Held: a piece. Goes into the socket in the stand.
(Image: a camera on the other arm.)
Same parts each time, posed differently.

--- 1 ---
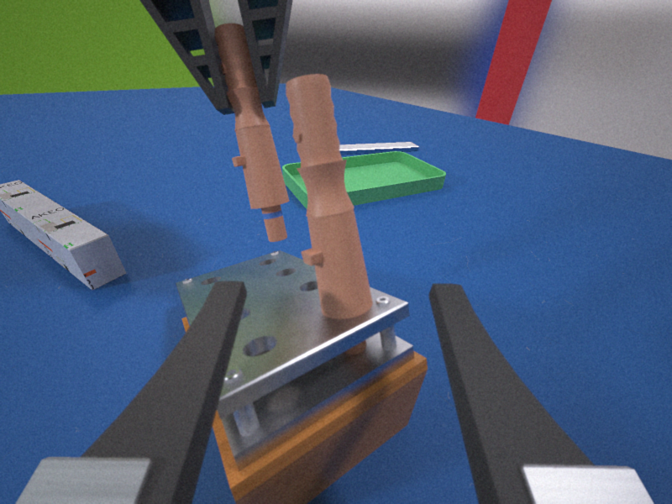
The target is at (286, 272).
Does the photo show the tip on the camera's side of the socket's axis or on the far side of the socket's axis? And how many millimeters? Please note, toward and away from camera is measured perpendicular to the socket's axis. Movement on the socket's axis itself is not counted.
0 mm
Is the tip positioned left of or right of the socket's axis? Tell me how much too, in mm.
0 mm
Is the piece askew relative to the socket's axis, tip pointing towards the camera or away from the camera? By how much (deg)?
0°
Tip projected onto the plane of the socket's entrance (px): (286, 272)
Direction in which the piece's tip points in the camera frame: [0.17, 0.94, 0.29]

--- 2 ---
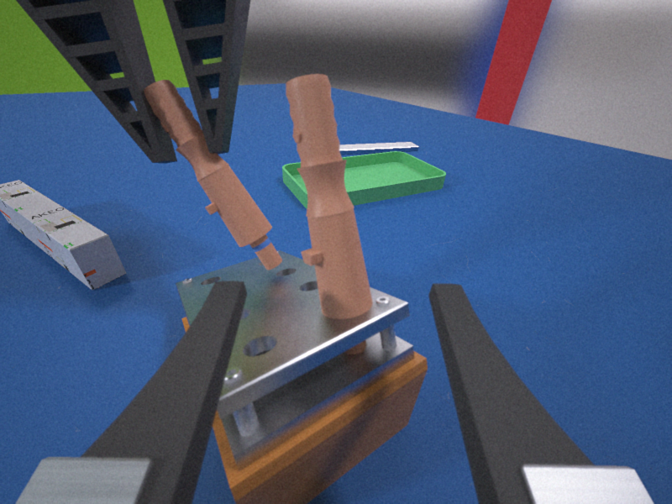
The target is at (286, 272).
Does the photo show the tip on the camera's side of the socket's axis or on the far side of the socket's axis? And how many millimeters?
Far side, 2 mm
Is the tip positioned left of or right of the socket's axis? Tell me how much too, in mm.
Left, 4 mm
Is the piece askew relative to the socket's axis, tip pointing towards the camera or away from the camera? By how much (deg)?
Away, 1°
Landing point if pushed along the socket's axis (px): (276, 273)
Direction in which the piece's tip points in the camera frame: [0.46, 0.81, 0.35]

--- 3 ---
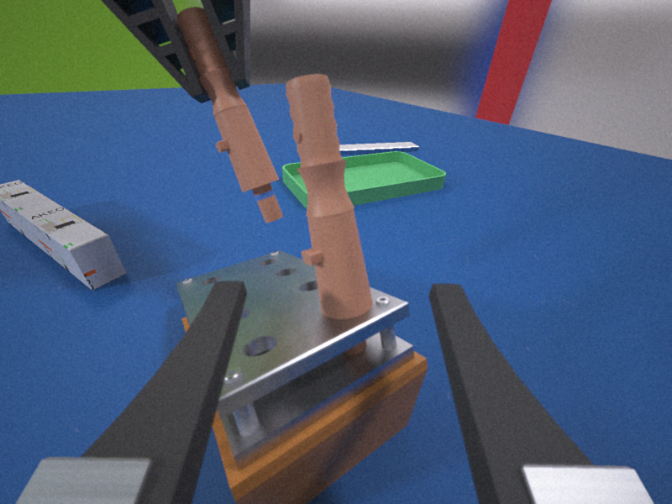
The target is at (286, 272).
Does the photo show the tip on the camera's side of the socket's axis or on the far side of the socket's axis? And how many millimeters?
Far side, 3 mm
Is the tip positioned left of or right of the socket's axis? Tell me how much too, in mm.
0 mm
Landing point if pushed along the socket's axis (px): (286, 270)
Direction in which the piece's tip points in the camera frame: [0.32, 0.90, 0.29]

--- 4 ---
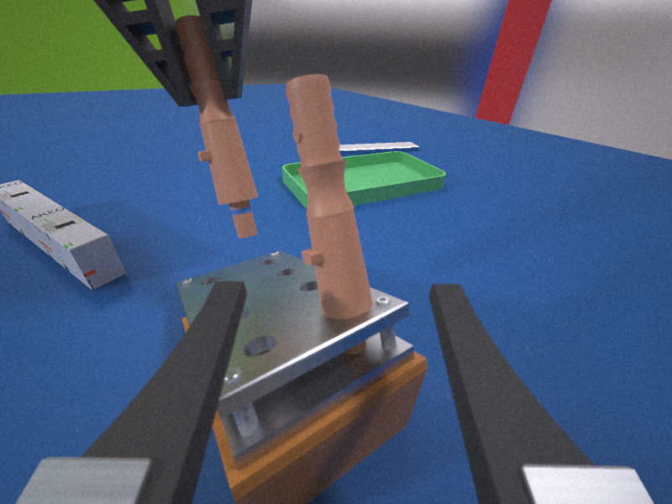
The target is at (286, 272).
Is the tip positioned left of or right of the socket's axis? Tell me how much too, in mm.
Left, 13 mm
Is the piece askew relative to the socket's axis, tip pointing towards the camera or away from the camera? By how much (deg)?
0°
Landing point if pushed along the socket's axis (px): (259, 277)
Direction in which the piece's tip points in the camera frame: [0.17, 0.94, 0.28]

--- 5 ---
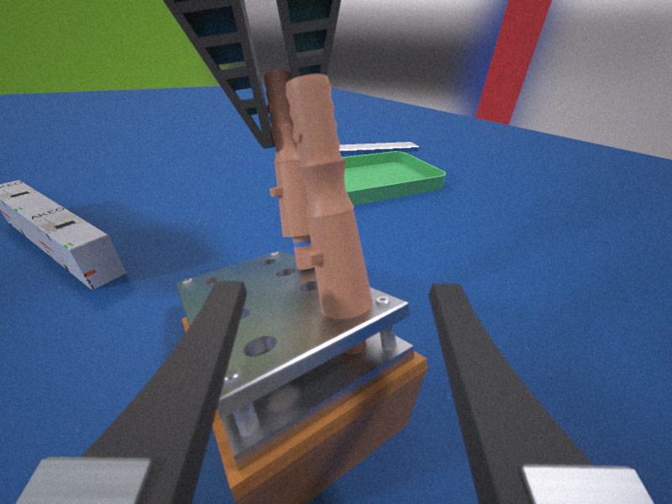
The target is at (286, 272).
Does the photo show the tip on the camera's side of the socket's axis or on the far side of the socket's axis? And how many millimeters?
Camera's side, 2 mm
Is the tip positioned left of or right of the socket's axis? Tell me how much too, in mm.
Right, 10 mm
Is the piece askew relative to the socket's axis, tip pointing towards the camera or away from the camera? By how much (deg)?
Towards, 5°
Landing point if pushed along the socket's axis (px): (306, 269)
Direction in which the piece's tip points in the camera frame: [0.13, 0.97, 0.19]

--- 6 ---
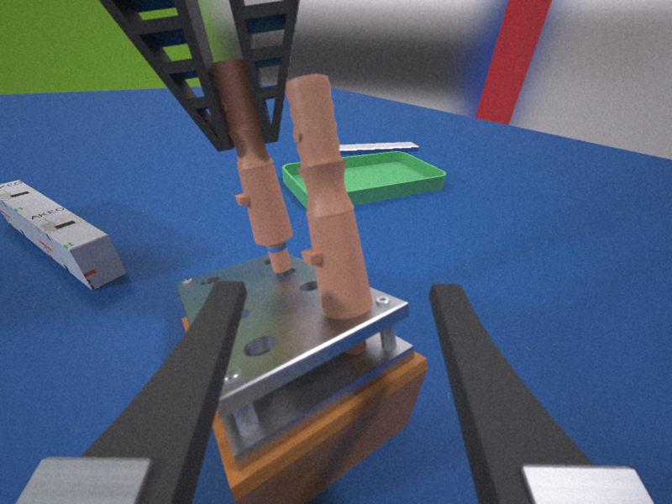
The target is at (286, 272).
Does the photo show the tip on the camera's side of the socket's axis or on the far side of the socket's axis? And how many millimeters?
Camera's side, 1 mm
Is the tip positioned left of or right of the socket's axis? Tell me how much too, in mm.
Left, 1 mm
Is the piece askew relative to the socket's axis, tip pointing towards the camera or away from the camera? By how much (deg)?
Away, 9°
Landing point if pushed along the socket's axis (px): (283, 273)
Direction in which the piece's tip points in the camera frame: [0.15, 0.89, 0.43]

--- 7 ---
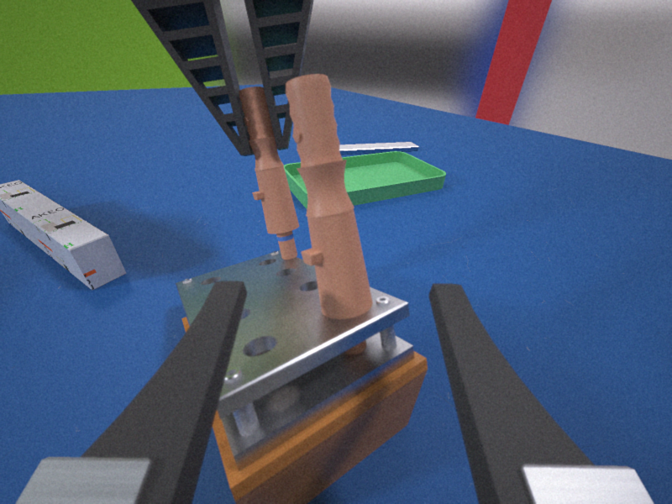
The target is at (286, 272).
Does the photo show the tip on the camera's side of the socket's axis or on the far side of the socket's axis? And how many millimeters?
Far side, 24 mm
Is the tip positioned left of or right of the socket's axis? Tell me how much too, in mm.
Right, 4 mm
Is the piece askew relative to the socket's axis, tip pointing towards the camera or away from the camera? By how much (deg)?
Away, 3°
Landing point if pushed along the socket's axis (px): (290, 257)
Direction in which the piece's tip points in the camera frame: [0.16, 0.93, 0.33]

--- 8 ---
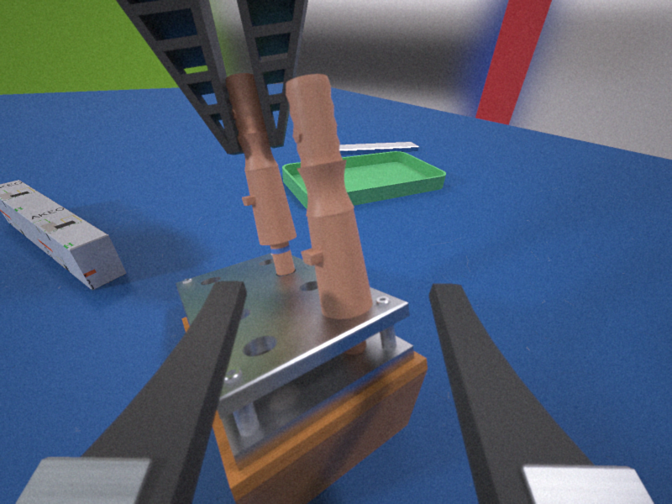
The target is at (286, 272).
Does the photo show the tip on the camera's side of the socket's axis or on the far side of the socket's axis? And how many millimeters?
0 mm
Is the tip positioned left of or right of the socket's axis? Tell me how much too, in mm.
0 mm
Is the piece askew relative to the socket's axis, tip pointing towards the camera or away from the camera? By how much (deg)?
0°
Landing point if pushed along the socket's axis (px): (286, 272)
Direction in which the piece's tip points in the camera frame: [0.17, 0.94, 0.28]
